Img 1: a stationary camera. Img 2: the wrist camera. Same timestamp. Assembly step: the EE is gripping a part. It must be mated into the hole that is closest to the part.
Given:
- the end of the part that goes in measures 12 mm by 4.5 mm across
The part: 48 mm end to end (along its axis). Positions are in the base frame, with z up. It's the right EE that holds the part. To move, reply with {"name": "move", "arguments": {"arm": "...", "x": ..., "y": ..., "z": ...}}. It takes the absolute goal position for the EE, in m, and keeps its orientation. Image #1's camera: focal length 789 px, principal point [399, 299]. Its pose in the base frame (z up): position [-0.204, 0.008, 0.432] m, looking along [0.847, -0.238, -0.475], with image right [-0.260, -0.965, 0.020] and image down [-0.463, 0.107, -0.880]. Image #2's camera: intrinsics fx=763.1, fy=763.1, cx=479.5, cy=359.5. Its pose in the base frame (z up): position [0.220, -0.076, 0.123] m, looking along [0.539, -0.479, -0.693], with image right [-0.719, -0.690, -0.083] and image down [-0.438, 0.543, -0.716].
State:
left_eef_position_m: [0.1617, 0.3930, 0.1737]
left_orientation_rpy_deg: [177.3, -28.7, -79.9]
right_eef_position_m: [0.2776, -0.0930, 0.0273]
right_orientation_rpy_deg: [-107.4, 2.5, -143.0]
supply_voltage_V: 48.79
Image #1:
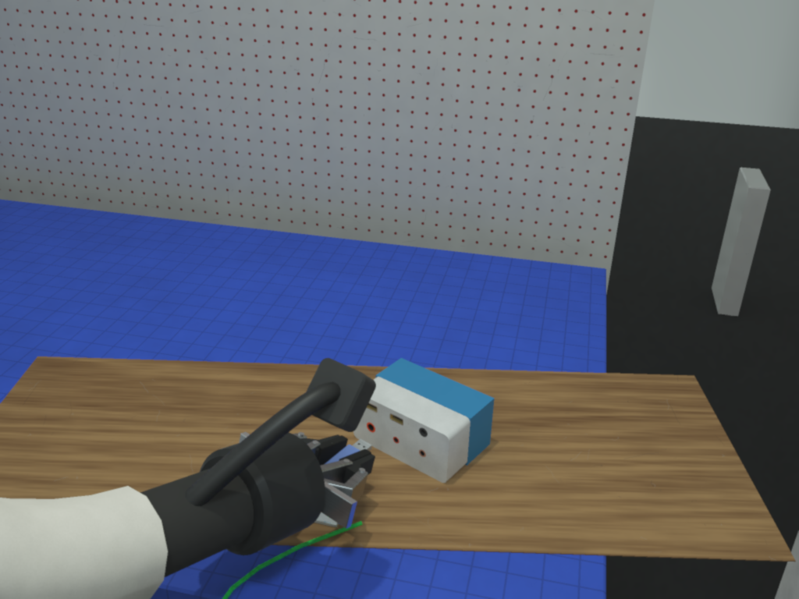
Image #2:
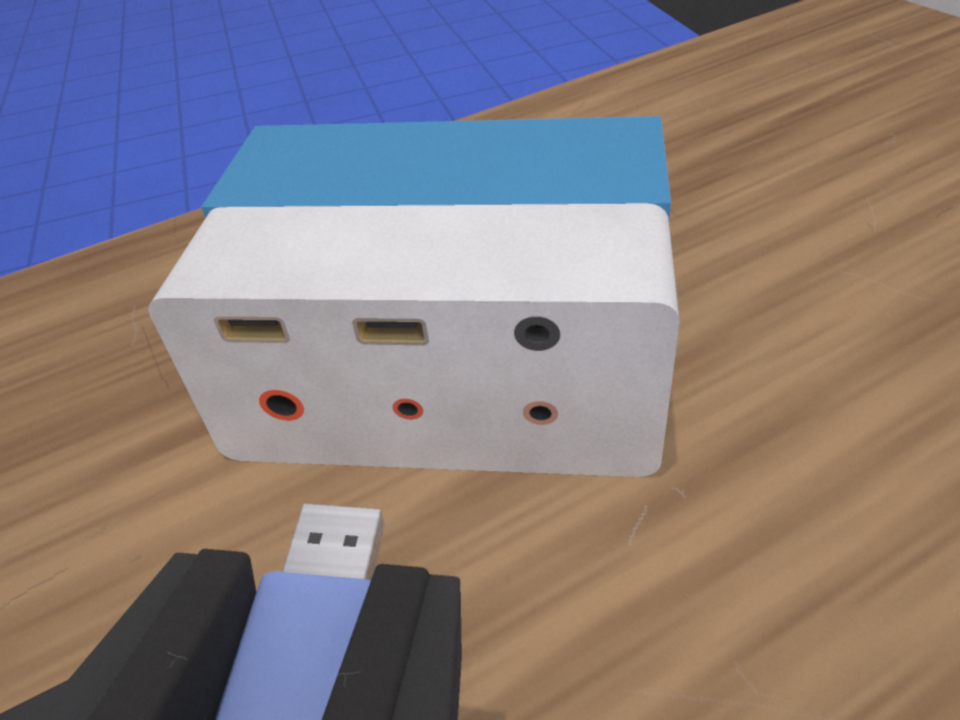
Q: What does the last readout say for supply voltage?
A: 48.79 V
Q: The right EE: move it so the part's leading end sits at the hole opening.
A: {"name": "move", "arguments": {"arm": "right", "x": 0.3038, "y": -0.1253, "z": 0.0266}}
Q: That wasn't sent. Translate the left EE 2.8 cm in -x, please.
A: {"name": "move", "arguments": {"arm": "left", "x": 0.1337, "y": 0.3930, "z": 0.1737}}
